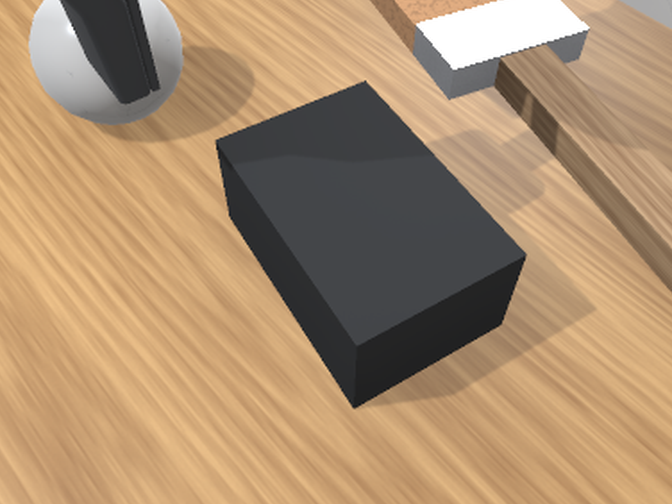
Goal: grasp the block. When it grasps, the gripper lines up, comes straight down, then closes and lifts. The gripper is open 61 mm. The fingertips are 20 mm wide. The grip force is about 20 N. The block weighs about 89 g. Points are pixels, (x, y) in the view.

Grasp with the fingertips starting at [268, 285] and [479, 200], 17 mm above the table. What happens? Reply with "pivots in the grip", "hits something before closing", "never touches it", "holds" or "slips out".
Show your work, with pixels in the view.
Way in: clear.
The fingers overlap it by 15 mm from their tips.
Width at the pads: 46 mm
Once gripped, the pads press on it head-on.
Weight: about 89 g
Center of mass: [360, 233], 5 mm horizontally from the middle of where it's gripped
The pads can hold that.
Answer: holds
